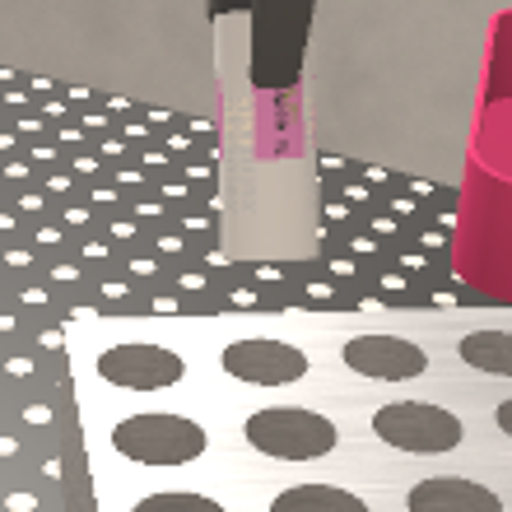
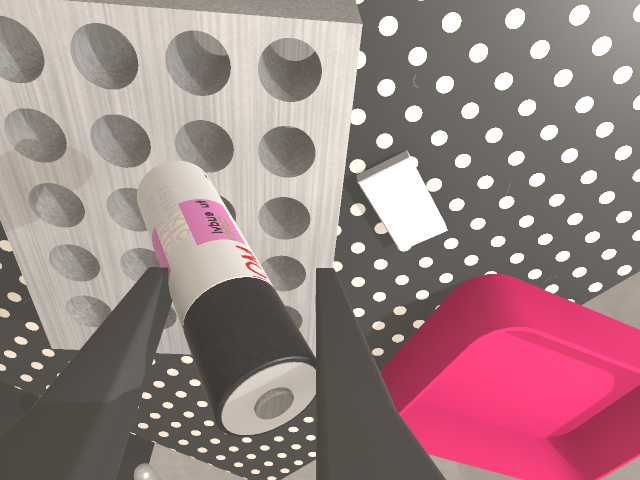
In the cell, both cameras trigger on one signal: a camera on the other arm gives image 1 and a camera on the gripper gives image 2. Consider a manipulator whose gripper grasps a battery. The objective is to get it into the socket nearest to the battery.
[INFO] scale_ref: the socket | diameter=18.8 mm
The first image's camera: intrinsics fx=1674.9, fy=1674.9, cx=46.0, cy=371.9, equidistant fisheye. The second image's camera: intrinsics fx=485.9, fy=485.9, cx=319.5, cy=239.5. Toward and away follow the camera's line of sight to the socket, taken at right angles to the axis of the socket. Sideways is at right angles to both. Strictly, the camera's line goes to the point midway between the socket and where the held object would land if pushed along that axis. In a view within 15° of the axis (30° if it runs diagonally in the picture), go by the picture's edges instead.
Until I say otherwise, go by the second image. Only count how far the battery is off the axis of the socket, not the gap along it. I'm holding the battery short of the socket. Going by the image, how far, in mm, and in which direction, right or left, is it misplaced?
2.8 mm, left
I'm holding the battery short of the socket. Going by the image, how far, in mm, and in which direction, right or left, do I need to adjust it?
2.8 mm, right
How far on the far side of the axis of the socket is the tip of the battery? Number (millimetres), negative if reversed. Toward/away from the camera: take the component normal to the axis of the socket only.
-7.0
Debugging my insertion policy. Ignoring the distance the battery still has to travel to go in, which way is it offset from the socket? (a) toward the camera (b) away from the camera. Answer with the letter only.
a
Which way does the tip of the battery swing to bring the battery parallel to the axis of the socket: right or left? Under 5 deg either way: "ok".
right
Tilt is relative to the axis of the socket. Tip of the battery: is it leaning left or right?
Left.
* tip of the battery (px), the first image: (270, 258)
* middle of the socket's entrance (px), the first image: (291, 432)
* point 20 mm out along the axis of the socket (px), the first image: (300, 347)
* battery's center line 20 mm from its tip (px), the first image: (267, 151)
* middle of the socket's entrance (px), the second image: (204, 147)
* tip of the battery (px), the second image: (174, 193)
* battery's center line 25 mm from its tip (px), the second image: (202, 251)
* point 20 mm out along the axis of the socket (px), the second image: (192, 179)
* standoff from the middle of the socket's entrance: 39.4 mm
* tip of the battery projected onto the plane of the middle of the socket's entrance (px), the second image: (203, 125)
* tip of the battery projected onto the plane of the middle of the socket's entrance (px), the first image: (253, 433)
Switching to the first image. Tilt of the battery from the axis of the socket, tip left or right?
right
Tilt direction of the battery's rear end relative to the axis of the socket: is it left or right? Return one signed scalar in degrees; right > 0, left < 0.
-7
